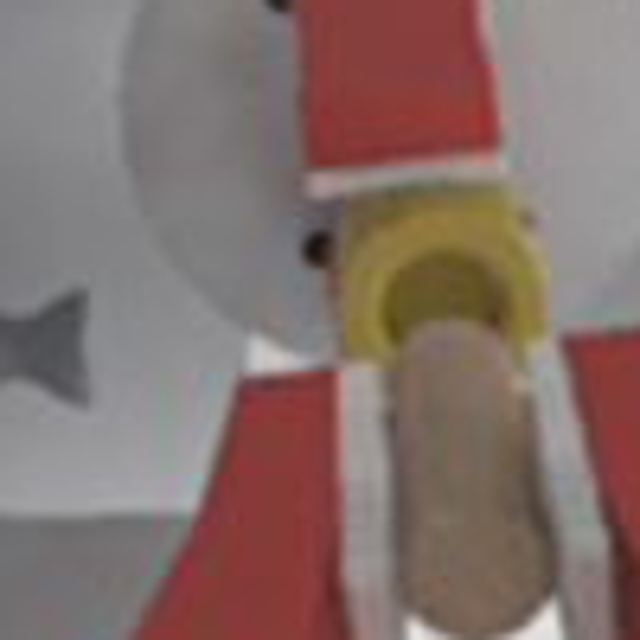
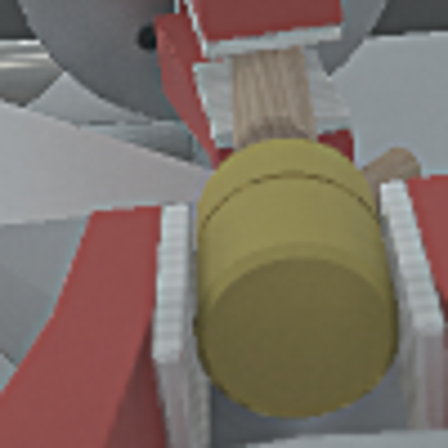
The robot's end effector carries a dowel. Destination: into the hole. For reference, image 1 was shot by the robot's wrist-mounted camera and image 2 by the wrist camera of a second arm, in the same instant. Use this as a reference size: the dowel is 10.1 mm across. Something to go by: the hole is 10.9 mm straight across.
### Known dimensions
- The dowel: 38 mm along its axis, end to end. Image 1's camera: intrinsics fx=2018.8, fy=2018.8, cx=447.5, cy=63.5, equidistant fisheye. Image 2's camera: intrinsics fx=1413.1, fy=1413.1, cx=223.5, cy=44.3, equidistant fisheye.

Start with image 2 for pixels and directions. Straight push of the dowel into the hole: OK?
Yes. It's lined up and straight, so push it straight in.
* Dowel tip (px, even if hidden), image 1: (451, 375)
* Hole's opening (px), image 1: (442, 313)
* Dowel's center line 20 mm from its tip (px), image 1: (463, 469)
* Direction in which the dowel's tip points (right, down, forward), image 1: [-0.04, -0.19, 0.98]
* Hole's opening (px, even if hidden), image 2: (286, 218)
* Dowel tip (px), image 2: (277, 157)
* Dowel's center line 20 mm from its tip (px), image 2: (270, 94)
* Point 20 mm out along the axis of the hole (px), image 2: (278, 141)
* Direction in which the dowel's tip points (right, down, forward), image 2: [0.01, 0.33, -0.94]
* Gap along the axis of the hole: 15 mm
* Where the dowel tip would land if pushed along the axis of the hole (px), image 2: (283, 219)
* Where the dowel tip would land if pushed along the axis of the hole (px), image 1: (442, 316)
